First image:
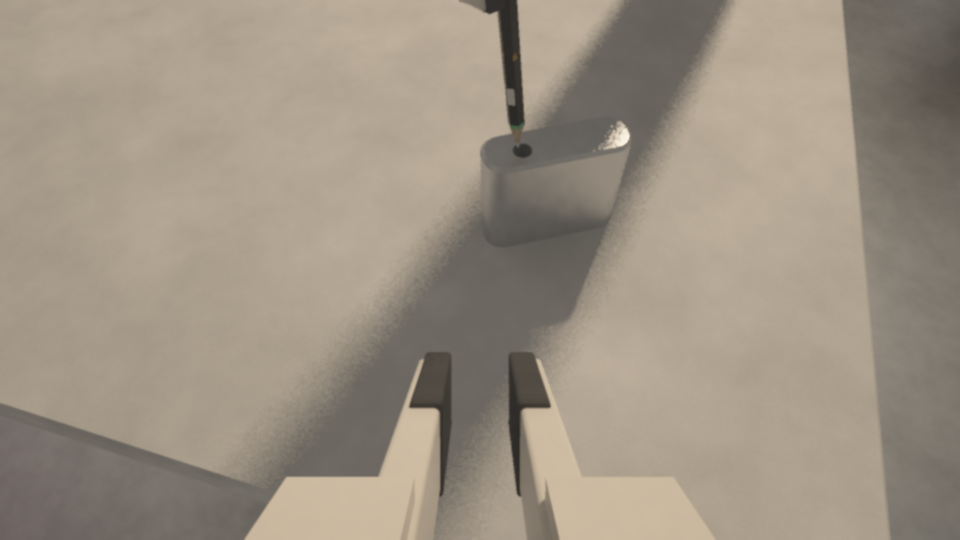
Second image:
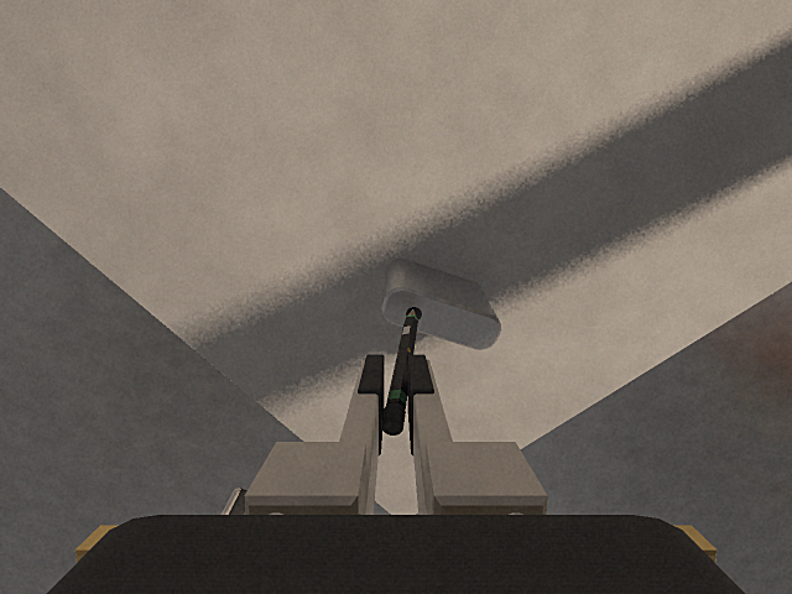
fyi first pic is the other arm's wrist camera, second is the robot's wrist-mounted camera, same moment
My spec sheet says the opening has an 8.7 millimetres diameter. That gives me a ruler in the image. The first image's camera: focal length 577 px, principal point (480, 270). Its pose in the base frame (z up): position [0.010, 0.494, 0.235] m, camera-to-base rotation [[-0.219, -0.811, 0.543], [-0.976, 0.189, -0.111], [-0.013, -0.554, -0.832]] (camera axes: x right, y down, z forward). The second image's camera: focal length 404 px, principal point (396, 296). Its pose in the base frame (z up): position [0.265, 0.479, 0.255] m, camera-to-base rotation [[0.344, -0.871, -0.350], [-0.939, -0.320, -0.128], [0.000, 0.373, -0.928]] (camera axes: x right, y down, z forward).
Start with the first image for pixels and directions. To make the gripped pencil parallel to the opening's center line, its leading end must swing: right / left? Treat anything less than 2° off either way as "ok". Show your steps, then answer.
Leading end at (518, 146)
50 mm back along its center line: (510, 51)
If it were straight, that would be at (524, 45)
The difference has a component of 12.9 px left
At about 2.77 px/mm, that's 12.9 / 2.77 = 4.7 mm
Its tail end leans asin(4.7 / 50) = 5° that way, so its leading end points right
Final answer: Left
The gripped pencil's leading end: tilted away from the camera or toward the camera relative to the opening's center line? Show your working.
If it were straight, the gripped pencil would be seen about 46° from end-on
It's seen about 43° from end-on
Its tail end leans 46 - 43 = 3° toward the camera, so its leading end points away from the camera
Final answer: Away
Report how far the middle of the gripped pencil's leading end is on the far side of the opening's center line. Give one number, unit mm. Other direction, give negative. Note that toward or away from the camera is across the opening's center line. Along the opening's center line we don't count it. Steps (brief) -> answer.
The first image: leading end at (518, 146), opening at (522, 150)
The second image: leading end at (413, 310), opening at (413, 314)
Let g be the gap along the axis, d the offset away from the first image's camera, and s the offset to the right in the first image
s ≈ -1.9 mm
In the first image it looks 1.4 mm out along the axis: 0.71 g + 0.7 d = 1.4
In the second image it looks -2.4 mm out along the axis: 0.41 g - 0.66 d + 0.63 s = -2.4
Solving: g = 0.1 mm, d = 1.9 mm
Final answer: 1.9
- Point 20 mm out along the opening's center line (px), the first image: (524, 114)
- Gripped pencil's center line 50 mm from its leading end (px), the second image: (404, 356)
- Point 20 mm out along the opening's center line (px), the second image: (415, 330)
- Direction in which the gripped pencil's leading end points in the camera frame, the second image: [0.11, -0.36, 0.93]
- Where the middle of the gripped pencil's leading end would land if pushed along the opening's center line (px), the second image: (413, 309)
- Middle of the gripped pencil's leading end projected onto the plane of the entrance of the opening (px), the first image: (518, 147)
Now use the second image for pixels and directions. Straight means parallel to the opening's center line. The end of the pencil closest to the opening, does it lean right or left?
It leans right.
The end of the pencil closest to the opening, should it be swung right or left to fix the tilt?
It should be swung left.
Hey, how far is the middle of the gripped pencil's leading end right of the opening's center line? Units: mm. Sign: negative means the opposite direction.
-0.1
